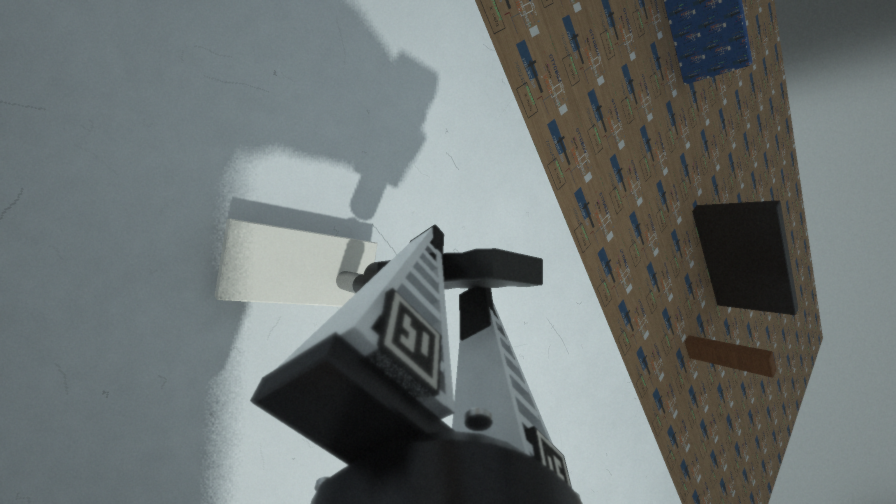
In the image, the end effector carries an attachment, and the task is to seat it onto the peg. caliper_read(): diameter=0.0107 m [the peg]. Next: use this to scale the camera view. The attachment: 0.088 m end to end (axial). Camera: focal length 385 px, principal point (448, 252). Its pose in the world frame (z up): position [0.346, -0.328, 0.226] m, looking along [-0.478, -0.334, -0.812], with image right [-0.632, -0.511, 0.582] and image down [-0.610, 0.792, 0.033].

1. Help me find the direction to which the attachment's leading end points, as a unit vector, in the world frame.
[0.02, 0.17, -0.99]
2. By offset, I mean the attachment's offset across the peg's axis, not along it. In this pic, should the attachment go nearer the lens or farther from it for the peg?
Nearer
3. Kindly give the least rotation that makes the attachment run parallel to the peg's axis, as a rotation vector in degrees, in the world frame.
[-10, 1, 0]
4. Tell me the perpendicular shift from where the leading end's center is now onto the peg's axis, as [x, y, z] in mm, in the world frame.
[0.8, 5.5, 0.0]
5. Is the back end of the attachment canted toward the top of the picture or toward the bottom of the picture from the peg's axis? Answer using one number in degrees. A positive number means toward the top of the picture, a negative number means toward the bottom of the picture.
9
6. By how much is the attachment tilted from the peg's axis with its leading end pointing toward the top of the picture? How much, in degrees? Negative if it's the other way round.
-9
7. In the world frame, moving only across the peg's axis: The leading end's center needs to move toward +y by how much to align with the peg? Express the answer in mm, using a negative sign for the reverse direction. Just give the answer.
5.5
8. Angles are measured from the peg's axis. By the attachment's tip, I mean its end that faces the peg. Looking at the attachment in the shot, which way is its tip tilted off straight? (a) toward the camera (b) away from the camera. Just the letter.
a
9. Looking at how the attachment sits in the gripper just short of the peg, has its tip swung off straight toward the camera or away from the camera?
Its tip has swung 5° toward the camera.
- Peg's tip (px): (362, 284)
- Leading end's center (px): (377, 278)
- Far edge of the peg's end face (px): (371, 286)
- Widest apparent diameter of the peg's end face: 21 px
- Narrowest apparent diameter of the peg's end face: 19 px
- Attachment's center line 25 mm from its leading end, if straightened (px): (401, 283)
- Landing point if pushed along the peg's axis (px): (369, 276)
